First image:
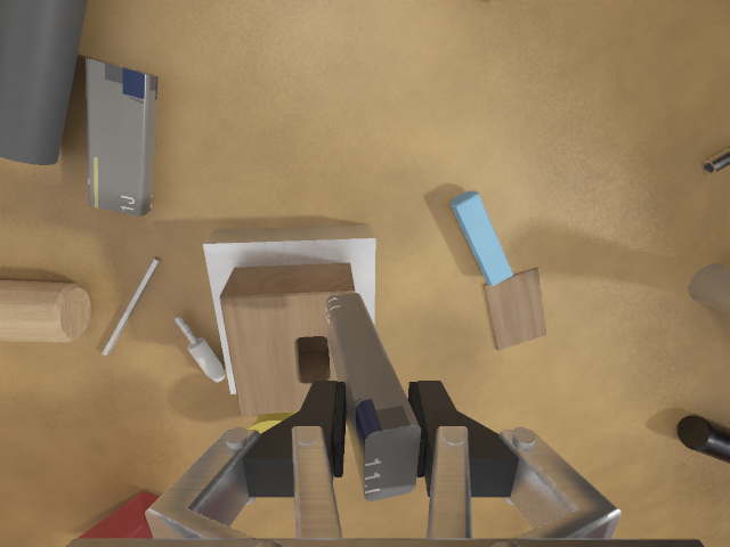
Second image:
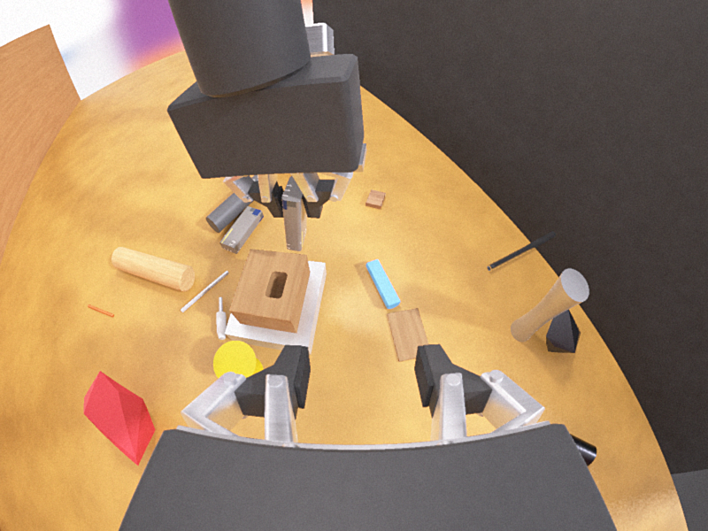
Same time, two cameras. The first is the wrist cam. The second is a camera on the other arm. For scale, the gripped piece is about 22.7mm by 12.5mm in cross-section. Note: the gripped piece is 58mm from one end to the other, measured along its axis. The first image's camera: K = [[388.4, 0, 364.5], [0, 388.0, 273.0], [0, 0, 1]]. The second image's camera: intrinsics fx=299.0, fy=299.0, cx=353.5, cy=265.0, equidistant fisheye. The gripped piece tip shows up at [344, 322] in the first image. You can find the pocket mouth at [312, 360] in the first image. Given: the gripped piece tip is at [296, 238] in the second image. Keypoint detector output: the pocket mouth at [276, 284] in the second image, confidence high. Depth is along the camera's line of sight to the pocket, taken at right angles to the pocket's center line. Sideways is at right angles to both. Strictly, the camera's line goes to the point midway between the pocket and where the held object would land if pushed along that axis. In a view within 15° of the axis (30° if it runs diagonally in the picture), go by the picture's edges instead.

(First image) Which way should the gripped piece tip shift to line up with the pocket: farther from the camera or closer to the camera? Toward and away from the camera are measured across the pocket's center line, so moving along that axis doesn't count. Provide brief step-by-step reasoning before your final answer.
The first image: tip at [344, 322], pocket at [312, 360]
The second image: tip at [296, 238], pocket at [276, 284]
Let g be the gap along the axis, d the offset away from the first image's camera, and s the offset to the right in the first image
s ≈ 12.7 mm
In the first image it looks -13.3 mm out along the axis: 0.6 g + 0.79 d - 0.05 s = -13.3
In the second image it looks 27.3 mm out along the axis: 0.53 g - 0.68 d - 0.5 s = 27.3
Solving: g = 21.7 mm, d = -32.5 mm
Answer: Farther
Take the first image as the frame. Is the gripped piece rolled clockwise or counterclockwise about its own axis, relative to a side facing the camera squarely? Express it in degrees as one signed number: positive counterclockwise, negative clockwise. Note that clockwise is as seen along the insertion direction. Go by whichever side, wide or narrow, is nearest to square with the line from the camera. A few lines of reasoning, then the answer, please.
Across its tip, its midline runs from [326, 324] to [361, 319]
Square to the camera, that would run from [327, 327] to [361, 316]
So it's rolled about 14° clockwise
Answer: -14
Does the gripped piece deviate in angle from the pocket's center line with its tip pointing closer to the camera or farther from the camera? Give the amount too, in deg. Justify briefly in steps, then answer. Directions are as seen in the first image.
Tip at [344, 322]
50 mm back along its center line: [382, 435]
If it were straight, that would be at [355, 434]
The difference has a component of 4.4 px farther from the camera
At about 3.09 px/mm, that's 4.4 / 3.09 = 1.4 mm
Its back end leans asin(1.4 / 50) = 2° that way, so its tip points closer to the camera
Answer: Closer, 2°
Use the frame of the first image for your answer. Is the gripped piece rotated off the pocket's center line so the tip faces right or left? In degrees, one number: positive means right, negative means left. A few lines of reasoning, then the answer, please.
Tip at [344, 322]
50 mm back along its center line: [382, 435]
If it were straight, that would be at [355, 434]
The difference has a component of 26.7 px right
At about 4.18 px/mm, that's 26.7 / 4.18 = 6.4 mm
Its back end leans asin(6.4 / 50) = 7° that way, so its tip points left
Answer: -7
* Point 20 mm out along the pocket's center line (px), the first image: [311, 392]
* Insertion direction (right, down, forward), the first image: [-0.10, -0.42, 0.90]
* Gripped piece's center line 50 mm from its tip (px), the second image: [295, 196]
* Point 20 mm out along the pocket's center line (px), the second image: [271, 271]
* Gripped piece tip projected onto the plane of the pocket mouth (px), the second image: [300, 254]
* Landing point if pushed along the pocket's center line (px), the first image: [341, 293]
